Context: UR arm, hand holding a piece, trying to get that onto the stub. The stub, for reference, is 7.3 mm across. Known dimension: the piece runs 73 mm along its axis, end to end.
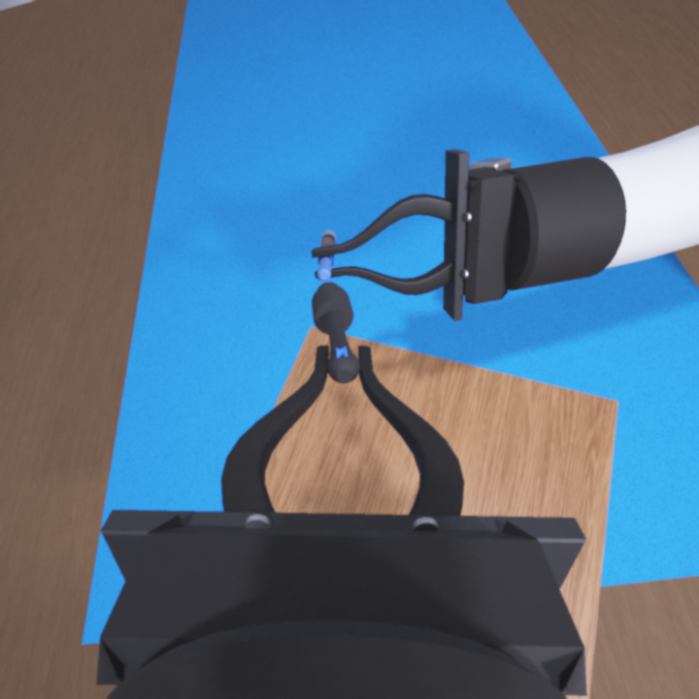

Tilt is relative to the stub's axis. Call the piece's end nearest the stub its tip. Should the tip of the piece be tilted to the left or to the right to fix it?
The tip should be tilted to the right.

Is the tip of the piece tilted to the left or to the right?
The tip is tilted to the left.

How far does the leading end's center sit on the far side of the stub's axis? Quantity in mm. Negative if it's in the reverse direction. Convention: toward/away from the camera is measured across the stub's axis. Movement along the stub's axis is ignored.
-0.5

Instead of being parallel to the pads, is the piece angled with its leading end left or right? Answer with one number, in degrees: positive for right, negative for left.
-7

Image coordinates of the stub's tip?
(324, 276)

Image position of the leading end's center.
(328, 293)

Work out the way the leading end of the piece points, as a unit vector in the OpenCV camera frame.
[-0.10, -0.53, 0.84]

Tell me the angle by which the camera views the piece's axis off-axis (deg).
24

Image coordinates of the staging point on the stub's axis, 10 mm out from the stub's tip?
(323, 283)

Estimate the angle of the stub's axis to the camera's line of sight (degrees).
22

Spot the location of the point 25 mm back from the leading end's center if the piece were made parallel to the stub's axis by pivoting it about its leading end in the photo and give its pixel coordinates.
(326, 315)

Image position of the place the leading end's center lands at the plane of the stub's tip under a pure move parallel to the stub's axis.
(330, 276)

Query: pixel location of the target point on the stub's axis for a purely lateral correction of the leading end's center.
(321, 293)

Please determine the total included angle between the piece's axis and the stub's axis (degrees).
7
